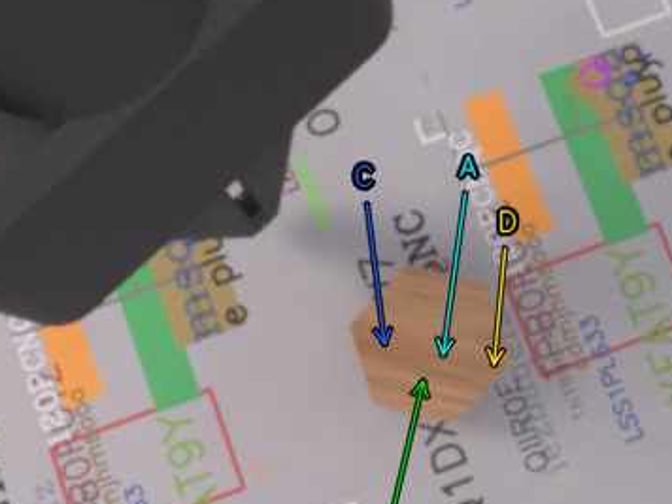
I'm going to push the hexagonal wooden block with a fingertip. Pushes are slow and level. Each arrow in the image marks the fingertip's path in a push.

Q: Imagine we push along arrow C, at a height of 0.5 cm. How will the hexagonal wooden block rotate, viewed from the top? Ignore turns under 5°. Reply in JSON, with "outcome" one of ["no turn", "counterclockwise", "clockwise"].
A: {"outcome": "counterclockwise"}

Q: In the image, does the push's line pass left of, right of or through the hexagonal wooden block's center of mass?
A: Left of it

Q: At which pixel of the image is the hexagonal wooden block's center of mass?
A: (430, 345)

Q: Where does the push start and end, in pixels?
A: From (366, 203) to (384, 344)
